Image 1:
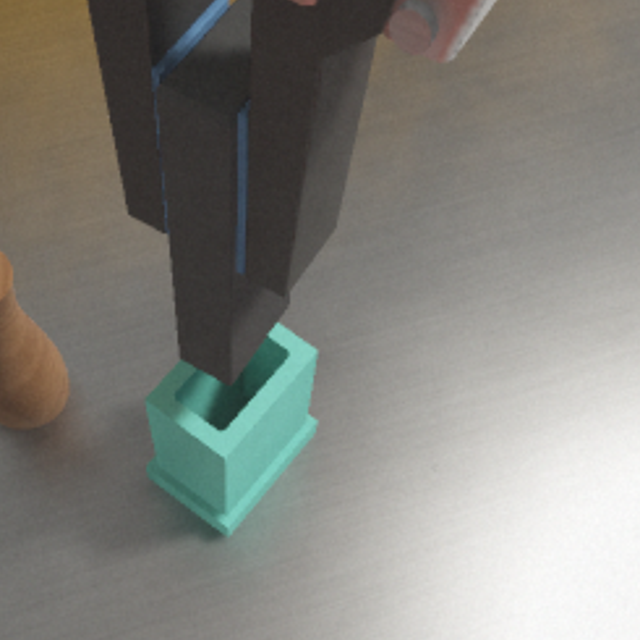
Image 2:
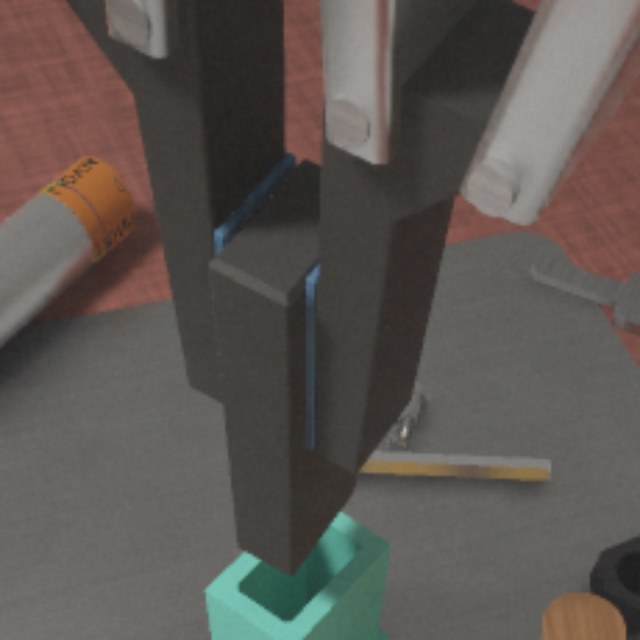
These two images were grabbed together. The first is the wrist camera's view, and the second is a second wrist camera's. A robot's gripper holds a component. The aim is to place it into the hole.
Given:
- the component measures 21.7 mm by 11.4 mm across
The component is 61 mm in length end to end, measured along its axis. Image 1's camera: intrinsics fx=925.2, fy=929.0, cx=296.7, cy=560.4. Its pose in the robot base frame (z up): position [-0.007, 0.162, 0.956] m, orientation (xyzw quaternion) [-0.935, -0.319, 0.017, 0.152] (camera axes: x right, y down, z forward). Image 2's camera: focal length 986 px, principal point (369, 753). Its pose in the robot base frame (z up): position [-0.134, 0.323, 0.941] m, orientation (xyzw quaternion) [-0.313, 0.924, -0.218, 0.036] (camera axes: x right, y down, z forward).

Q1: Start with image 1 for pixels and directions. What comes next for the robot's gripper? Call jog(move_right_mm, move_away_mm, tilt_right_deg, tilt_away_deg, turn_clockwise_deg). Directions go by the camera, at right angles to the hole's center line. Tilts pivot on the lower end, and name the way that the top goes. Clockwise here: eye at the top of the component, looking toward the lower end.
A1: jog(-0.5, -0.7, 0, -4, 6)

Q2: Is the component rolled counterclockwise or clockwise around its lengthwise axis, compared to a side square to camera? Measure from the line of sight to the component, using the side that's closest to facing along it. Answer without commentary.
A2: clockwise
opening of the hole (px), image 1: (232, 374)
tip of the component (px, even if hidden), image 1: (235, 333)
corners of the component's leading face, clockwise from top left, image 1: (240, 284), (285, 308), (229, 385), (183, 359)
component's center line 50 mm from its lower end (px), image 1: (236, 121)
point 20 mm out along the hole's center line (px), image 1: (232, 321)
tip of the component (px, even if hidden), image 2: (297, 520)
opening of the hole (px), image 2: (299, 566)
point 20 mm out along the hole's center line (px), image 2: (300, 497)
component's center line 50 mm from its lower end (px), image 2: (297, 297)
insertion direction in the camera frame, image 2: [-0.07, 0.43, 0.90]
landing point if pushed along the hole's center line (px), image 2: (297, 569)
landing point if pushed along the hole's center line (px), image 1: (235, 371)
